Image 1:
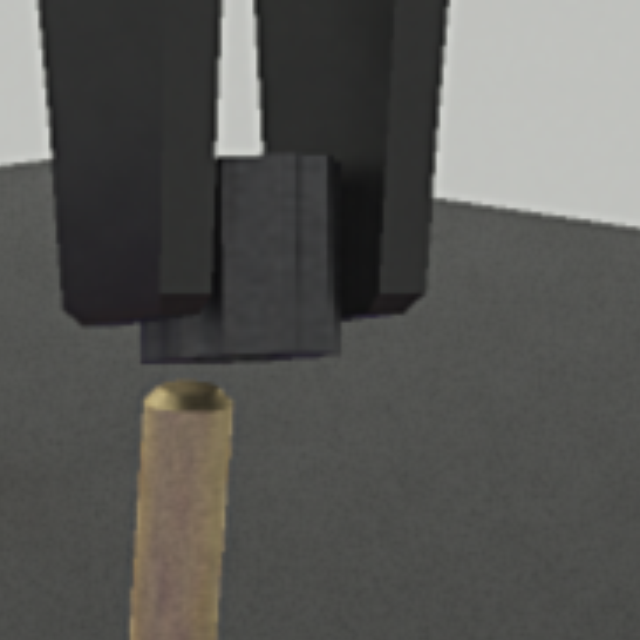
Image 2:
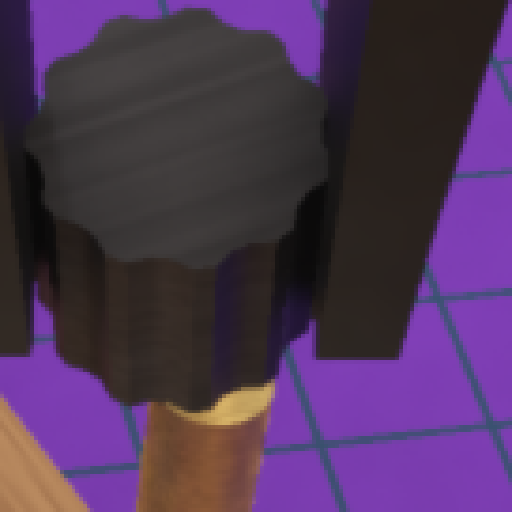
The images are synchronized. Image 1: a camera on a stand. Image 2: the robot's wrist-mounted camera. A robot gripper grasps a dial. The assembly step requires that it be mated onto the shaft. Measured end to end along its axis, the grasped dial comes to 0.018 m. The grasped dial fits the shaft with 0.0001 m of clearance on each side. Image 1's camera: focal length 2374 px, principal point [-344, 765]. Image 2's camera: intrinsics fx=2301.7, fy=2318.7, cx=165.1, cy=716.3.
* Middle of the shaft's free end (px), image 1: [189, 387]
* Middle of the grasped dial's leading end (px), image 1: [238, 358]
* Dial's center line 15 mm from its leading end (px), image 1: [238, 197]
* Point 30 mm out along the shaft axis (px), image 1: [211, 64]
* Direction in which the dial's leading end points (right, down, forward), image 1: [0.03, 0.99, 0.11]
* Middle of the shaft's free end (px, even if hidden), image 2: [215, 364]
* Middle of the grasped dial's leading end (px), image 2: [176, 290]
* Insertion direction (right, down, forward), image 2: [-0.09, 0.59, 0.81]
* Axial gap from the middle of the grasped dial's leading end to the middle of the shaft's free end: 3.2 mm
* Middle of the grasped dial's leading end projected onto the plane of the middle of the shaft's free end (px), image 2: [172, 324]
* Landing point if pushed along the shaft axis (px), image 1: [236, 391]
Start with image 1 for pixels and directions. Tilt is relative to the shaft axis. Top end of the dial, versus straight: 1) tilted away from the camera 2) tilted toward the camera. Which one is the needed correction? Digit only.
2
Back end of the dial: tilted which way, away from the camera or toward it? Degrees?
Away from the camera, 15°
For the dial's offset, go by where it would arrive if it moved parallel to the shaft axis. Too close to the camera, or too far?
Too close.
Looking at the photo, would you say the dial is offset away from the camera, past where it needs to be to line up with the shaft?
No
